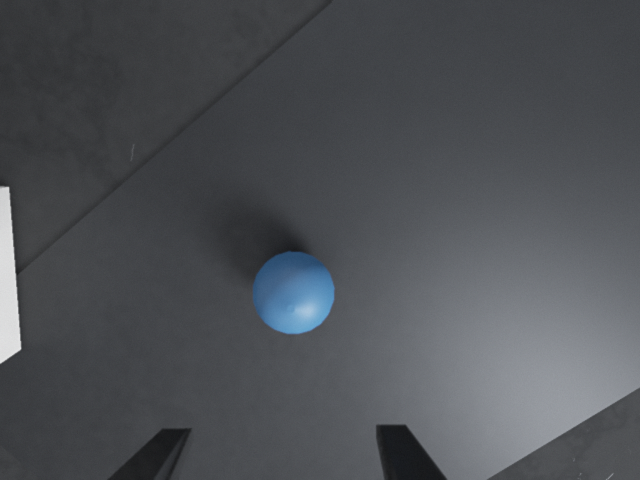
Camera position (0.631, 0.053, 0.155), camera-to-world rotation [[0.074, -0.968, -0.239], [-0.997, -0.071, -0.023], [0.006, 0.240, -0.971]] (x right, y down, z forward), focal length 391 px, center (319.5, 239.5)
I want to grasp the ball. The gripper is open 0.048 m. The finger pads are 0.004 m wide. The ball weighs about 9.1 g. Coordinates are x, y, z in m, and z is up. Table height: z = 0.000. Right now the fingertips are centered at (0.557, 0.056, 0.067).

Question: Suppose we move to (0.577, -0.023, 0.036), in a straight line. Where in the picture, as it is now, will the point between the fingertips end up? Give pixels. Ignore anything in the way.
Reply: (532, 326)

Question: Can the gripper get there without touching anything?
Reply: Yes.
